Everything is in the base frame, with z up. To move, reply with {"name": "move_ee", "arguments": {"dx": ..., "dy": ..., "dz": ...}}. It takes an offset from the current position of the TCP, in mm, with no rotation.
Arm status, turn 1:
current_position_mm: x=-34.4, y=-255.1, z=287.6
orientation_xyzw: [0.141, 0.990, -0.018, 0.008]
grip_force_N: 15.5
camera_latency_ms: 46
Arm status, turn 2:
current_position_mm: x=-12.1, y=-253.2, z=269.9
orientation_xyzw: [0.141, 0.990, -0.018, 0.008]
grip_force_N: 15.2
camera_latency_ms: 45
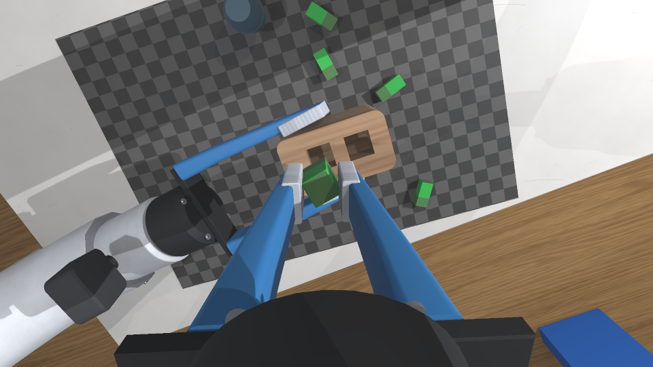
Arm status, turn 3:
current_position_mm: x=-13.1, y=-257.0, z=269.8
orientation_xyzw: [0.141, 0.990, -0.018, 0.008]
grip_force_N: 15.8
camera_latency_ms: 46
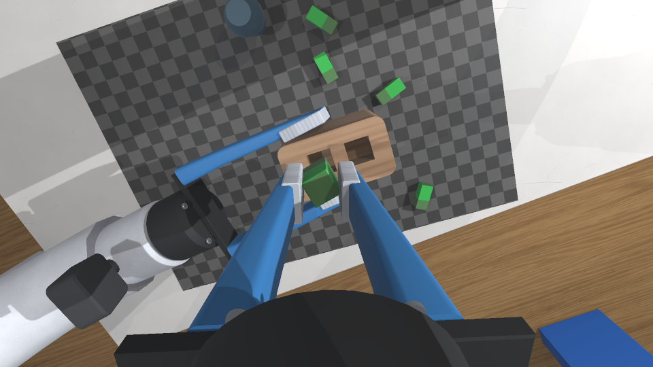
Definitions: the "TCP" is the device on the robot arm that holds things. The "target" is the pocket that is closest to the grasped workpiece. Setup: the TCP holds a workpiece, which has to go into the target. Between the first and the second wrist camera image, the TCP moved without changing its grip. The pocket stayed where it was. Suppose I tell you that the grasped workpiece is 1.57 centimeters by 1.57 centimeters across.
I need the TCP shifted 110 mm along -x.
{"name": "move_ee", "arguments": {"dx": -110.0, "dy": 0.0, "dz": 0.0}}
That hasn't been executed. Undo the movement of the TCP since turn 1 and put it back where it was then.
{"name": "move_ee", "arguments": {"dx": -21.3, "dy": 1.9, "dz": 17.8}}
